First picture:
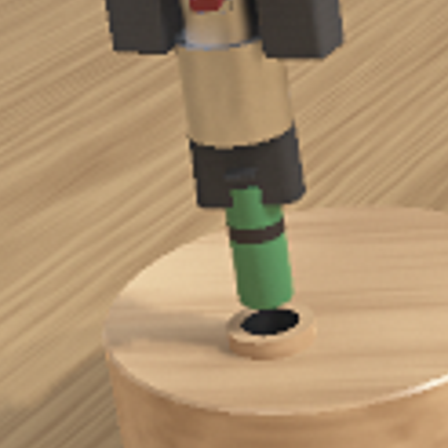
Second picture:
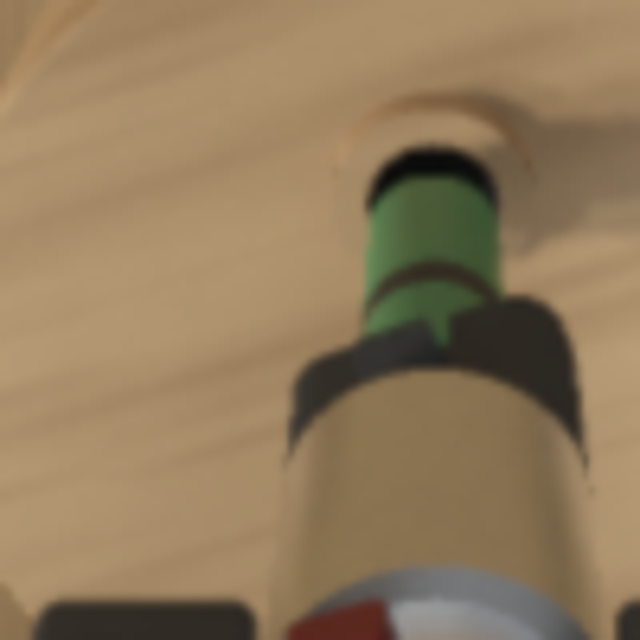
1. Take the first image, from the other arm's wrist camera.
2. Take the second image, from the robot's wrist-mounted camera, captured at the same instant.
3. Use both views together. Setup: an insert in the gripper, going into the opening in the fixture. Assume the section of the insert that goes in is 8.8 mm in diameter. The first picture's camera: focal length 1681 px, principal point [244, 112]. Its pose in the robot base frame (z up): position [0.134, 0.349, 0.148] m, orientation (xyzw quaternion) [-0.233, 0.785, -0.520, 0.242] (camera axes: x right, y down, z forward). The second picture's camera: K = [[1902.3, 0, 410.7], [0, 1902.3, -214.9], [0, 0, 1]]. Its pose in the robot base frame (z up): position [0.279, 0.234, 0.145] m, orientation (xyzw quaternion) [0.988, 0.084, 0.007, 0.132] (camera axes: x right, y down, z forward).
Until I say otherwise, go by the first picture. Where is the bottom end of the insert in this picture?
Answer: [266, 297]

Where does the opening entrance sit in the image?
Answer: [270, 321]

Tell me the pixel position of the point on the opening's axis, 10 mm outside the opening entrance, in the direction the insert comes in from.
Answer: [261, 264]

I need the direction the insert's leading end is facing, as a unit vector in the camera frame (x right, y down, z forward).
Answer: [0.14, 0.93, 0.34]

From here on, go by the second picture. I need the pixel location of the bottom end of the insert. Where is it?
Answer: [433, 235]

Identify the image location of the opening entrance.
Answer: [433, 204]

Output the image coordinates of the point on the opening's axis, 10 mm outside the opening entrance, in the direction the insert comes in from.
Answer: [433, 279]

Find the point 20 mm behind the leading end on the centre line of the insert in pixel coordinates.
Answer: [434, 411]

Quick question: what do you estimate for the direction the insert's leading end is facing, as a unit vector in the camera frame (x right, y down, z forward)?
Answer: [0.01, -0.26, 0.96]

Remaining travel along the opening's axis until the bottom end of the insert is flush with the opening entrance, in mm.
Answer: 4.3 mm

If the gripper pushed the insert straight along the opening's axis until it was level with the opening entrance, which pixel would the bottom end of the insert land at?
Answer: [433, 204]

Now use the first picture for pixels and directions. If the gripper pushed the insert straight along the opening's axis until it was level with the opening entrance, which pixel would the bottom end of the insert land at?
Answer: [270, 321]
